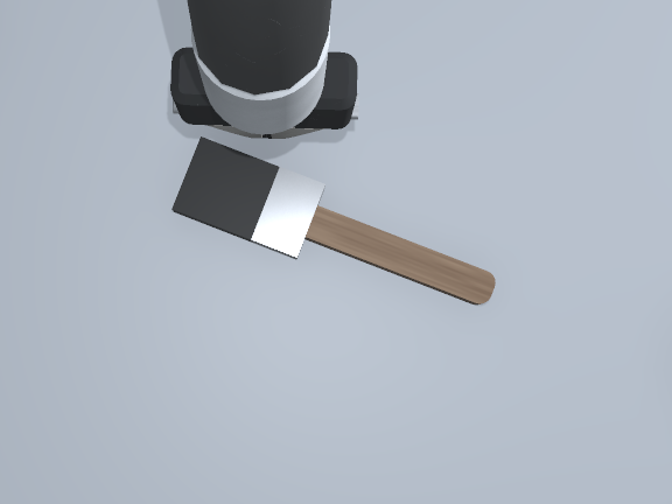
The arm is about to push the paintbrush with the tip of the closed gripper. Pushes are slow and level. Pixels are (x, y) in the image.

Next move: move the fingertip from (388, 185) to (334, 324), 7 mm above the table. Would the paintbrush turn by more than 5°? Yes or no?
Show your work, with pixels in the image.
In the image, it goes mostly down.
The center of mass is at (311, 222).
The push's line passes right of the center of mass.
Pushing down, right of the center of mass, turns it clockwise.
Answer: Yes
